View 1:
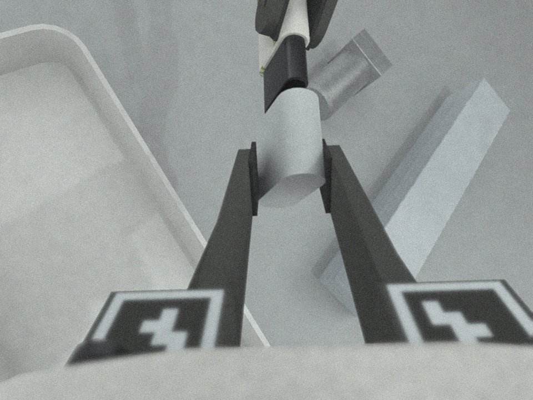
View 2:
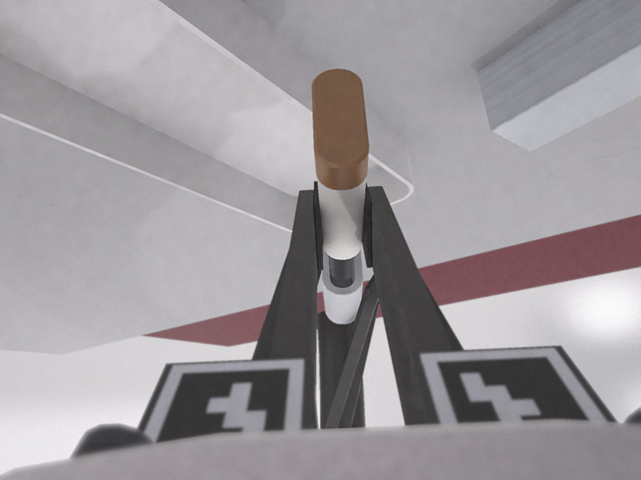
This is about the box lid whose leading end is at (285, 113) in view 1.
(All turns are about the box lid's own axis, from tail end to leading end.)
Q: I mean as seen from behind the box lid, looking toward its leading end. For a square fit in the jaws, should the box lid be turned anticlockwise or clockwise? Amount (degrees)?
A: 25 degrees anticlockwise
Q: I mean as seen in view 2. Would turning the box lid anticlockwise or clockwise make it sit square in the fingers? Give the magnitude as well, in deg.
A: 25 degrees clockwise
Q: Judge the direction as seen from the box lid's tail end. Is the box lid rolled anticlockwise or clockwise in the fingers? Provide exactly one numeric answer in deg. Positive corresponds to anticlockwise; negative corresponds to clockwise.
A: -25
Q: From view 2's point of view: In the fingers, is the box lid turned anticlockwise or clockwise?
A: anticlockwise
